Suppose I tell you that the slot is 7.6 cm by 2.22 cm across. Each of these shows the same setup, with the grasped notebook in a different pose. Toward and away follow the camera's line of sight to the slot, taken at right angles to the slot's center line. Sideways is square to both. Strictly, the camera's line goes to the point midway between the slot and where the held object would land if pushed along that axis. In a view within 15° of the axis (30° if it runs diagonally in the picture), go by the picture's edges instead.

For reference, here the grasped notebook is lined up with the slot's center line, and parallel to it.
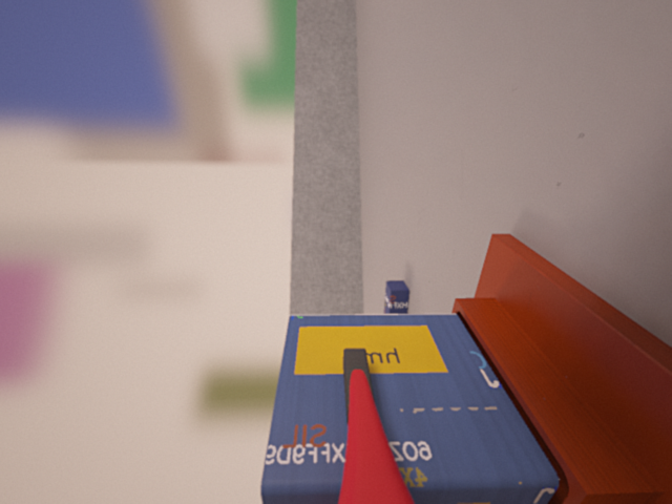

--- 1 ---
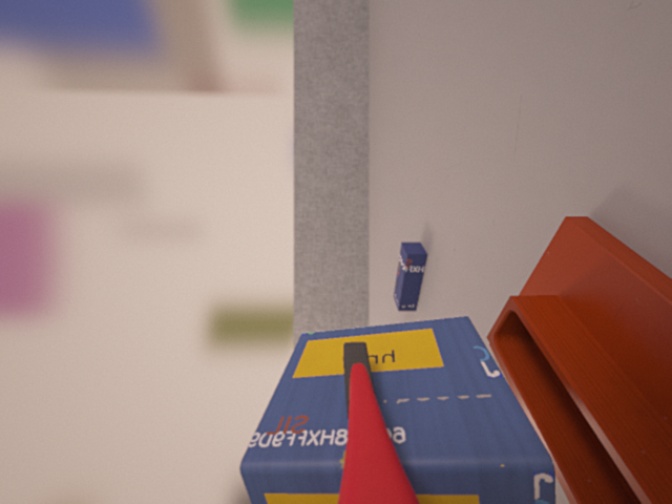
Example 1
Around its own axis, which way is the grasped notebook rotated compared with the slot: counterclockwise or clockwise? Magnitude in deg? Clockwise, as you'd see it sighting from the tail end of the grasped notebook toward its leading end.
counterclockwise, 23°

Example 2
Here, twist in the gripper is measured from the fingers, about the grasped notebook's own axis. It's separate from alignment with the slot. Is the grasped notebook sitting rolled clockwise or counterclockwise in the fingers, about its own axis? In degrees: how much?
counterclockwise, 11°

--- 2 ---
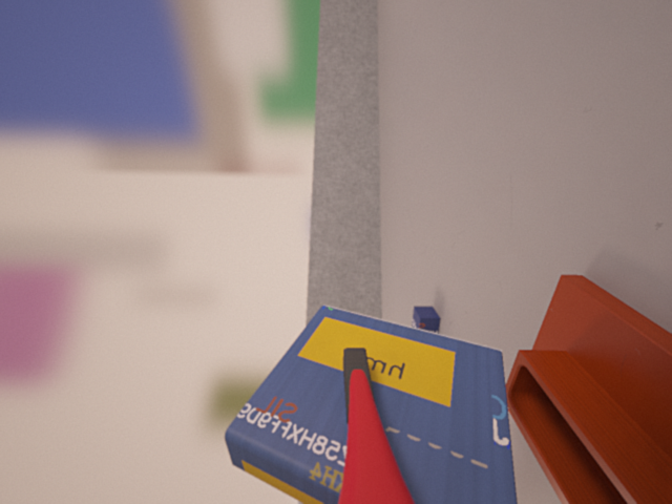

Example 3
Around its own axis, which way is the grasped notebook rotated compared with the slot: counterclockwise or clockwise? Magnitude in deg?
clockwise, 2°

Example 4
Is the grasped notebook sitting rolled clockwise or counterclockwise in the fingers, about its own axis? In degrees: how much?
0°

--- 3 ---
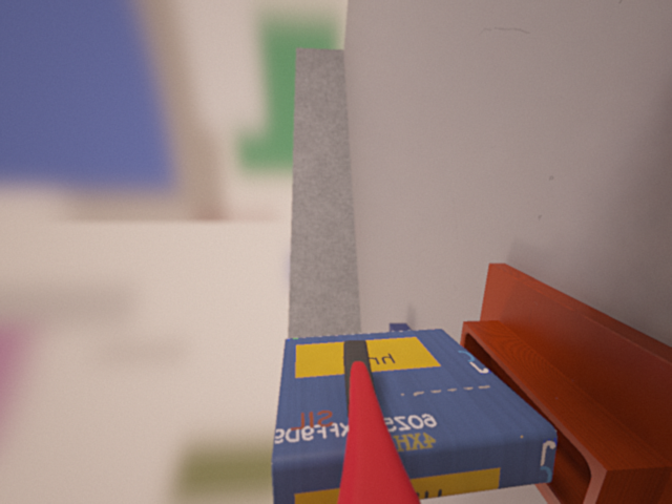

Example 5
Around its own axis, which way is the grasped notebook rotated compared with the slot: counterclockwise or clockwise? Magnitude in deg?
counterclockwise, 7°

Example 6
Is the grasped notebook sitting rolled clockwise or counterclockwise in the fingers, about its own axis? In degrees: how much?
counterclockwise, 17°

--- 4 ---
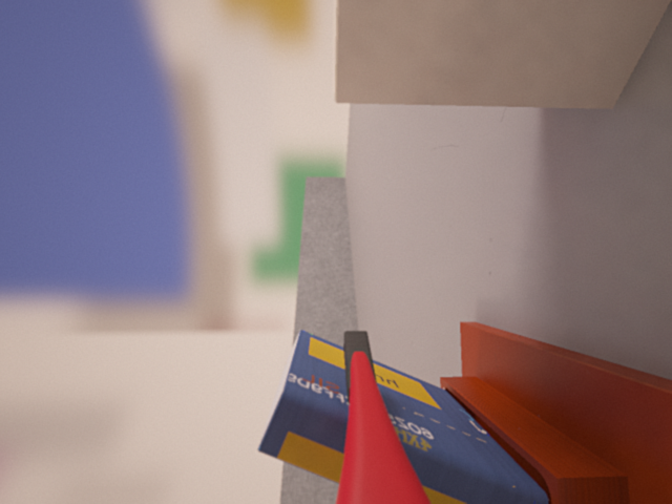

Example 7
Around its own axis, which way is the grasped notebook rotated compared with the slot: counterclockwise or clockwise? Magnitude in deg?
clockwise, 3°

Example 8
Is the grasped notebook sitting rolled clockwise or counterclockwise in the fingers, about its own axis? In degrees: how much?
counterclockwise, 31°

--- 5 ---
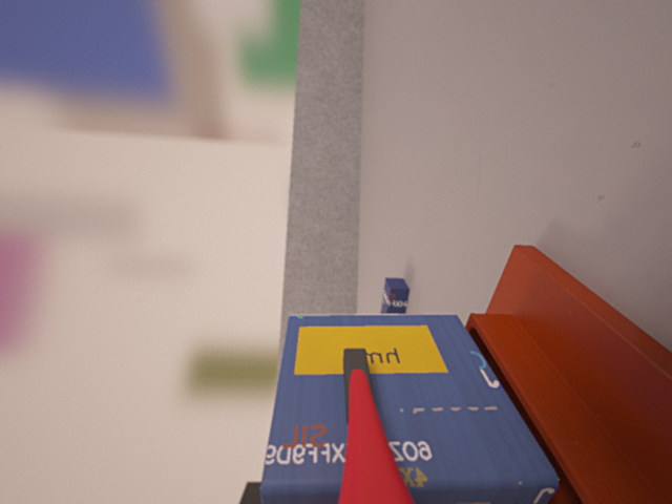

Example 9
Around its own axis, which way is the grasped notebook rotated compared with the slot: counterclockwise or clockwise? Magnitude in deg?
counterclockwise, 3°

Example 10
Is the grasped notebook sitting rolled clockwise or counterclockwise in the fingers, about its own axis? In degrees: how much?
0°

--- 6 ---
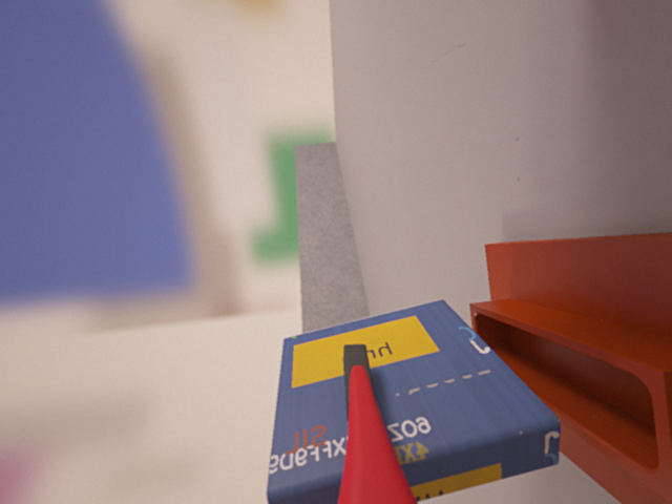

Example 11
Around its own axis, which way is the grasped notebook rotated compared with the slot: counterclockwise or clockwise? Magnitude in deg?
clockwise, 19°

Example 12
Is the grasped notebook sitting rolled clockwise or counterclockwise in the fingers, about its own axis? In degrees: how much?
counterclockwise, 9°

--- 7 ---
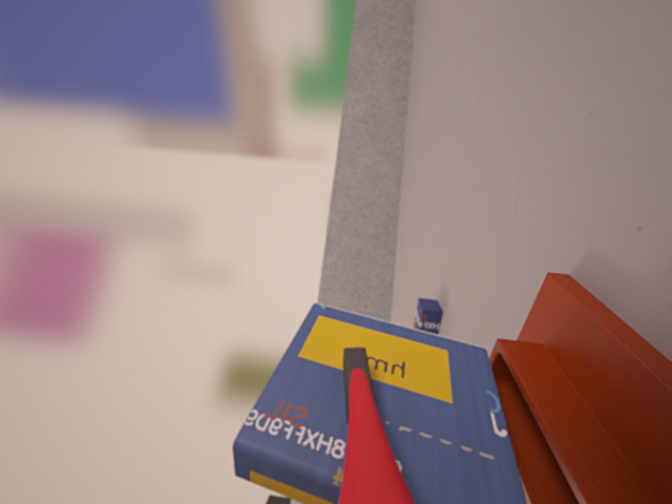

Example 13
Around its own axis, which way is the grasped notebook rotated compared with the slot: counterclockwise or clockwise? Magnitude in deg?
0°

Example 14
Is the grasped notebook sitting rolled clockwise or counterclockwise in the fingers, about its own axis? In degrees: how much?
counterclockwise, 1°
